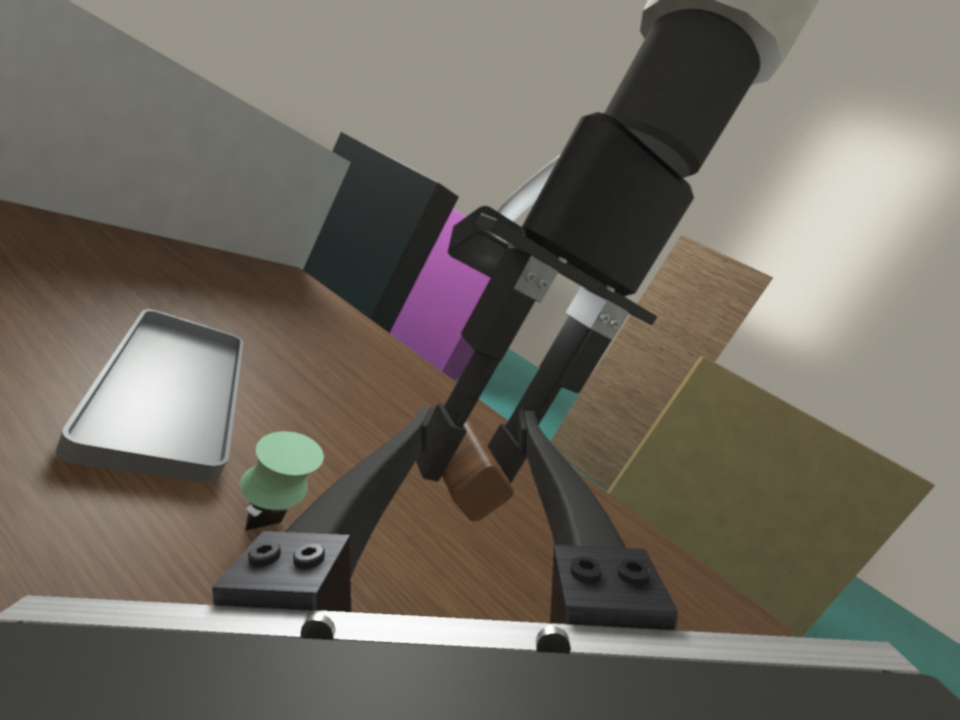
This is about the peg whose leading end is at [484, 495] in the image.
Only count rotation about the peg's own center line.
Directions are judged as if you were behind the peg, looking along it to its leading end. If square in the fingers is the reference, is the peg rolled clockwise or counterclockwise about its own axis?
Counterclockwise
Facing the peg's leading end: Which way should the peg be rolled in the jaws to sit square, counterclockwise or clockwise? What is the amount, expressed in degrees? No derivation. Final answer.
Counterclockwise, 30°
